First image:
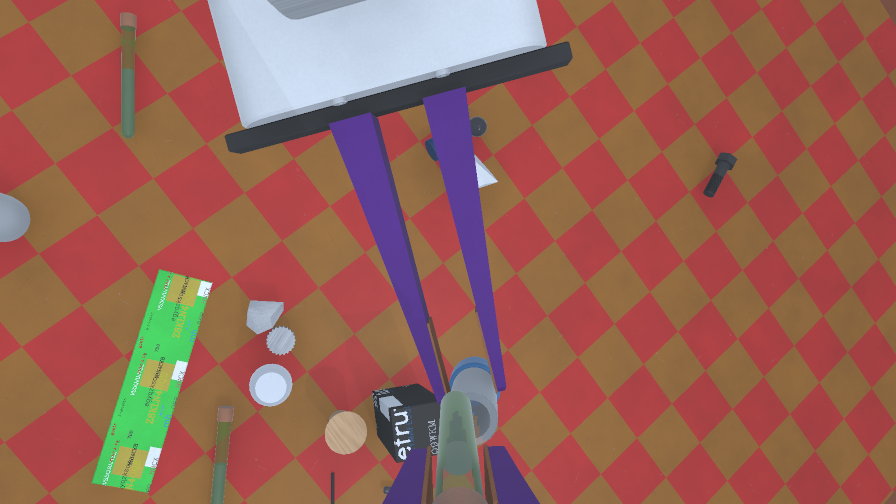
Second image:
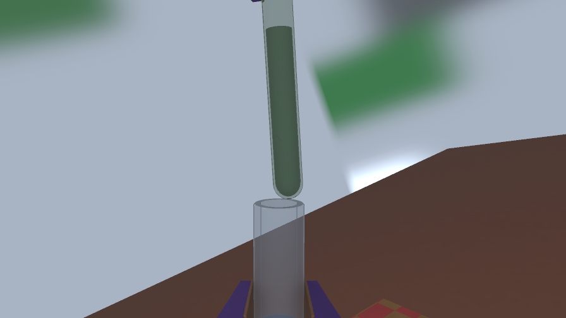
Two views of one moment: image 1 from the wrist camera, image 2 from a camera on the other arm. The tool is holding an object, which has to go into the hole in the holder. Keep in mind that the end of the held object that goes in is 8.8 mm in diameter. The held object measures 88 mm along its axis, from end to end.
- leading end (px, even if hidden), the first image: (455, 402)
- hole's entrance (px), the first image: (471, 419)
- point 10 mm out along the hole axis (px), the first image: (470, 429)
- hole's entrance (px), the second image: (278, 203)
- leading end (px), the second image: (288, 198)
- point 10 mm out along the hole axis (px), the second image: (278, 171)
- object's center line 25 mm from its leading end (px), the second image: (283, 113)
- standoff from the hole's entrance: 2.7 mm
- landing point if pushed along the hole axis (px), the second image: (288, 207)
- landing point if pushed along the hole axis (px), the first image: (456, 400)
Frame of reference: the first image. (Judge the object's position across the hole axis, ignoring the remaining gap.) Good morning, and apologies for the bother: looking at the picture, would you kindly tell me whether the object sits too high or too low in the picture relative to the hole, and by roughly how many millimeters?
Too high, by 5.6 mm
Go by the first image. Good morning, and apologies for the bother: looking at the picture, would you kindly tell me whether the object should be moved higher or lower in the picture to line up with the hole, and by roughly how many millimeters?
Lower, by 5.6 mm
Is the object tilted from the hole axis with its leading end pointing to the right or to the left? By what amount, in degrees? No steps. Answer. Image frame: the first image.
4° left
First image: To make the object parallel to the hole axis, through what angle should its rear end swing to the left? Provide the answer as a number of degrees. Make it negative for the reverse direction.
4
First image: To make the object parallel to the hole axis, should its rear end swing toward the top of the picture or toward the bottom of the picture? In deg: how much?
0°
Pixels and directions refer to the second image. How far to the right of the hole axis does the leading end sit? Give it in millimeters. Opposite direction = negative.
3.0
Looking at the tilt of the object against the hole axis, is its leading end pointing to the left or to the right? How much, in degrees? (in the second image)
3° right
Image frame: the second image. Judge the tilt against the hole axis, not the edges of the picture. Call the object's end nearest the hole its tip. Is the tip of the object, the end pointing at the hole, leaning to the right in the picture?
Yes
